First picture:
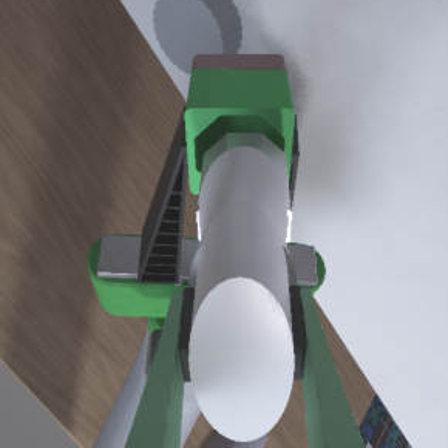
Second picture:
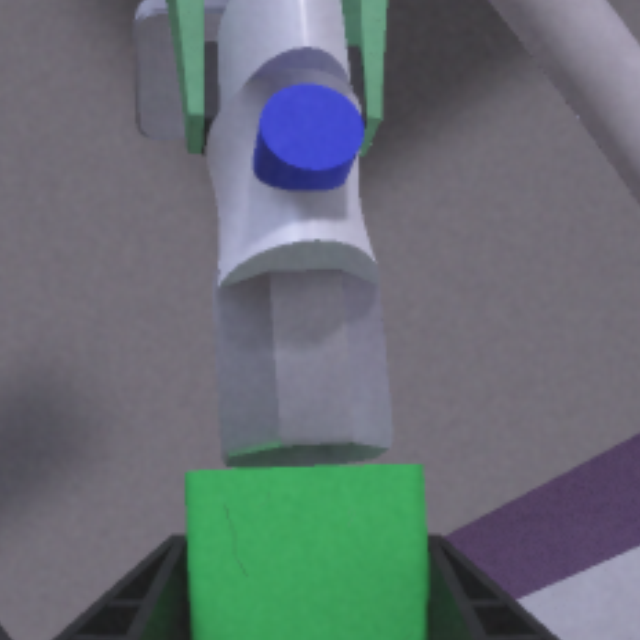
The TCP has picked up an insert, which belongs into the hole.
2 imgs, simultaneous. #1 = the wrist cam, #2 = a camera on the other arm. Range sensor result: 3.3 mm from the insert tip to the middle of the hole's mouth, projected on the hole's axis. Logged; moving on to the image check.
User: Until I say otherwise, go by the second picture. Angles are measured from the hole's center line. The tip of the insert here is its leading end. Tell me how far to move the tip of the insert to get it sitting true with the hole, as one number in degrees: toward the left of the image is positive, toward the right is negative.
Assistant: 2°

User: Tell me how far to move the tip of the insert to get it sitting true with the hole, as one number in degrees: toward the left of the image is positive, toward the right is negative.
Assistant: 2°

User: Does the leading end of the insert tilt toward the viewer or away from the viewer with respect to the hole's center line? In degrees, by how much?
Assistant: 0 degrees

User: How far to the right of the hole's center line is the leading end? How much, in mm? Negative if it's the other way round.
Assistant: 2

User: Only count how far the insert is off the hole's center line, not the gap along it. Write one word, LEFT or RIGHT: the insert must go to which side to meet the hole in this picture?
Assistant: LEFT

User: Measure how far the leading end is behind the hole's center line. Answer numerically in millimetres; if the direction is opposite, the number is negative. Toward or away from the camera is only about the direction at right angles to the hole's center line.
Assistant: -2

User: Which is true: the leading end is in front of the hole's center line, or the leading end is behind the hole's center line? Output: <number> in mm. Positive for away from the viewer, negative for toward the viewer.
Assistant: -2
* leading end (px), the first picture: (244, 165)
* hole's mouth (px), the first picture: (239, 154)
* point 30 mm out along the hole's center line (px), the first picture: (240, 218)
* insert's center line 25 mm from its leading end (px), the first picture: (244, 218)
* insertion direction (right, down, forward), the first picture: [0.00, -0.64, 0.77]
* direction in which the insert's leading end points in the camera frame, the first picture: [0.02, -0.64, 0.77]
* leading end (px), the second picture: (306, 457)
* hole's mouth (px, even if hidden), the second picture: (294, 481)
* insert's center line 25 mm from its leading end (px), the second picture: (294, 299)
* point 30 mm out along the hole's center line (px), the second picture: (286, 293)
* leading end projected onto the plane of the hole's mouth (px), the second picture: (307, 479)
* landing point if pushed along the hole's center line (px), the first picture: (244, 159)
